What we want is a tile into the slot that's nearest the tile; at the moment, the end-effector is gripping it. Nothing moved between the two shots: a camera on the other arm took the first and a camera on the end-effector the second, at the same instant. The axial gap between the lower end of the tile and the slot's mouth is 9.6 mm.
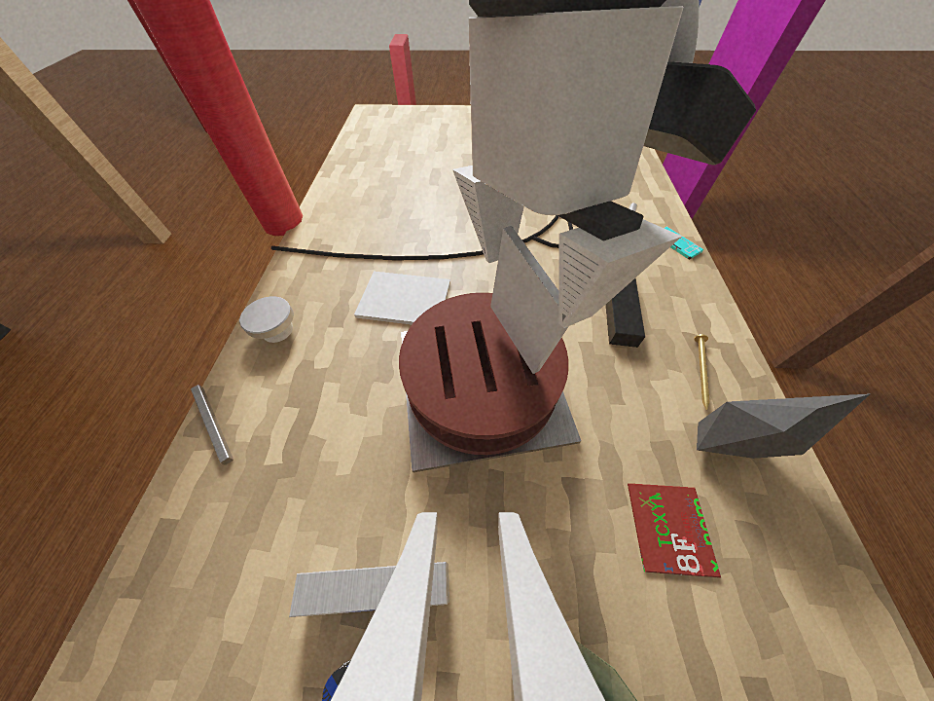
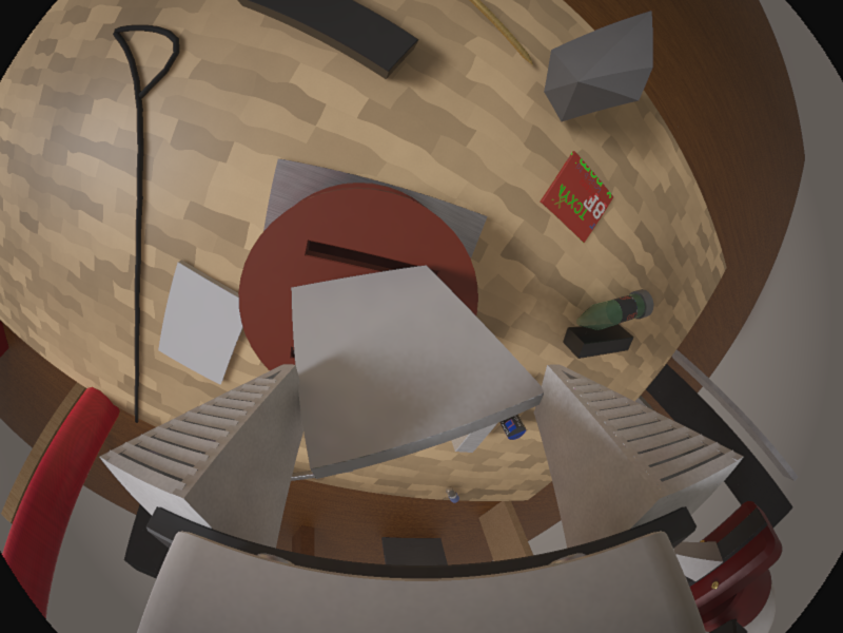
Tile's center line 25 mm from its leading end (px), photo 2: [374, 307]
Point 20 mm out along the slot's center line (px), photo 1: [525, 333]
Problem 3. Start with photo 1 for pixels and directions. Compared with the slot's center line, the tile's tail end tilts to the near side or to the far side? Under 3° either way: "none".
Near side
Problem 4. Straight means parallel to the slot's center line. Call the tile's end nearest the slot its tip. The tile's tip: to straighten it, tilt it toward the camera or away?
Toward, by 11°.
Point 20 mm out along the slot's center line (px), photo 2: [375, 278]
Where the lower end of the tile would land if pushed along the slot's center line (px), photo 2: [361, 272]
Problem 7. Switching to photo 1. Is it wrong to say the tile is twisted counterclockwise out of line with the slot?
No
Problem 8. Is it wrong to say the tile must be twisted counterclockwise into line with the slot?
Yes
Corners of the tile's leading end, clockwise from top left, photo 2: [291, 287], [425, 265], [425, 274], [293, 297]
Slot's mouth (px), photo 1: [522, 348]
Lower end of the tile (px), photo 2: [361, 280]
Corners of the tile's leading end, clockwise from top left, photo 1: [490, 306], [496, 304], [539, 371], [533, 374]
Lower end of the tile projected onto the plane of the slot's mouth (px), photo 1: [512, 344]
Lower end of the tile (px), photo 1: [513, 337]
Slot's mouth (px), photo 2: [373, 262]
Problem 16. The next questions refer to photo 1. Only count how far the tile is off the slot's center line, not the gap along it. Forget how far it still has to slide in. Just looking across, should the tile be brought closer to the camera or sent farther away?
closer
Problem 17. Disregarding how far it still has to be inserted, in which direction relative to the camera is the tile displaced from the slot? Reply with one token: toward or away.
away
